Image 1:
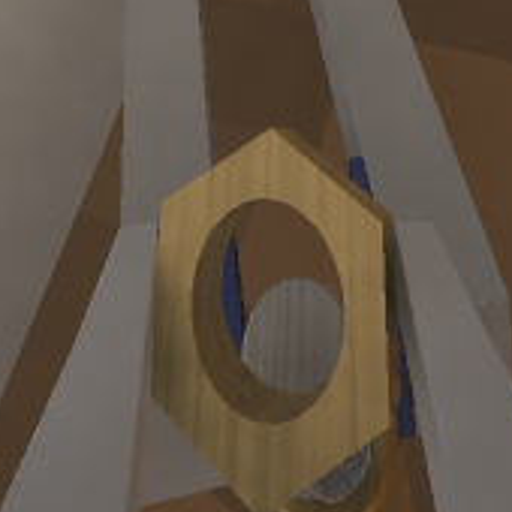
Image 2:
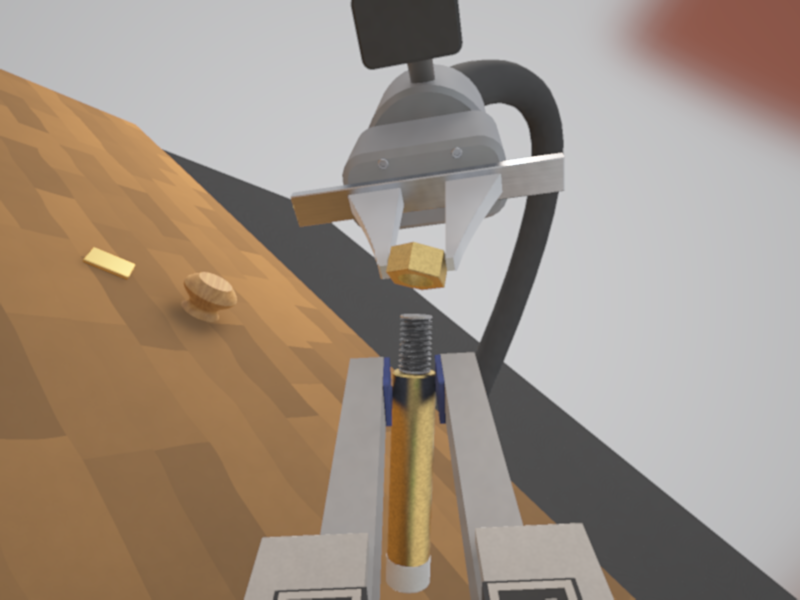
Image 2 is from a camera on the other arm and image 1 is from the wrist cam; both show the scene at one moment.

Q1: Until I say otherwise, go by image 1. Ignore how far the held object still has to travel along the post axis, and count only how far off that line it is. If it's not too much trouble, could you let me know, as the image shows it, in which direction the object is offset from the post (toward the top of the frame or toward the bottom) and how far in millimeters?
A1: Toward the top of the frame, 1.6 mm

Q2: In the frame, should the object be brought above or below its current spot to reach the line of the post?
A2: Below

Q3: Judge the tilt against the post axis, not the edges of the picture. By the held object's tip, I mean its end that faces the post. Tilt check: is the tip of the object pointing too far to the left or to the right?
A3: right

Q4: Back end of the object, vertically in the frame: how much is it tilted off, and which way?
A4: 20°, down

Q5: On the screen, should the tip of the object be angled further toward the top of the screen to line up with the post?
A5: No
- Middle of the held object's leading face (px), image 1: (289, 287)
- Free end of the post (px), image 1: (300, 357)
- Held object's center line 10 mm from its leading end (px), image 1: (266, 304)
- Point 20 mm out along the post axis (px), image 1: (274, 281)
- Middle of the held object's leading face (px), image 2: (415, 280)
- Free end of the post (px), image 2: (416, 315)
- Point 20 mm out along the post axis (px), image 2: (418, 259)
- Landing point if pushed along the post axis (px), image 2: (414, 315)
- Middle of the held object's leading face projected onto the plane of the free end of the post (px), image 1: (304, 334)
